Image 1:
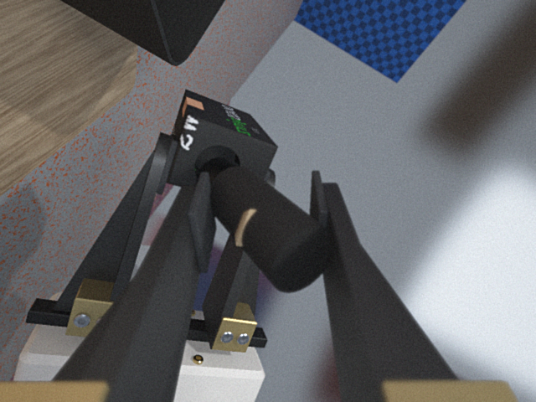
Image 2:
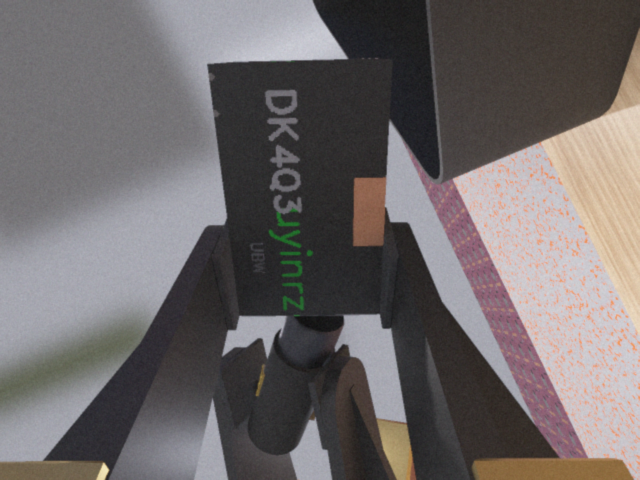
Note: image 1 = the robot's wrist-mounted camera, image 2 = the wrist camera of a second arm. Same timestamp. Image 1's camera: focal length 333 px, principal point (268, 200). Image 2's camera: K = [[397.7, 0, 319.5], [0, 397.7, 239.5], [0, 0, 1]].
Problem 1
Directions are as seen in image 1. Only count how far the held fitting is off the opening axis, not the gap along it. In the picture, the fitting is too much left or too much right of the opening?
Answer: Too much left
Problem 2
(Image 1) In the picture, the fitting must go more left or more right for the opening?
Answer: More right
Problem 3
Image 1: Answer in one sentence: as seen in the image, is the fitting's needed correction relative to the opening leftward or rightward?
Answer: Its needed correction is rightward.
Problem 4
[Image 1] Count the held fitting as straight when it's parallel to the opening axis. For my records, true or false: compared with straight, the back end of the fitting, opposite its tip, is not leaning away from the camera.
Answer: False
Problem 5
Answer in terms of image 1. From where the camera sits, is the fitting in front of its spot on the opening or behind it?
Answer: behind
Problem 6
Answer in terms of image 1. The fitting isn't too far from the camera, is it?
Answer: Yes, it is.
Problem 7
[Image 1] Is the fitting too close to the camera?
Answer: No.
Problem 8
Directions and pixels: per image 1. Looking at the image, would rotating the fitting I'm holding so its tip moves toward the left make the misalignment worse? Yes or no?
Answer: Yes
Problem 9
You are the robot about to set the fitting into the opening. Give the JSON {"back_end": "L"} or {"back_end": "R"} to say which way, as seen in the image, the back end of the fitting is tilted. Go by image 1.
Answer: {"back_end": "R"}
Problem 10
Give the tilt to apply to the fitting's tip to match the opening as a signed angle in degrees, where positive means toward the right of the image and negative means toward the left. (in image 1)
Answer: +17°
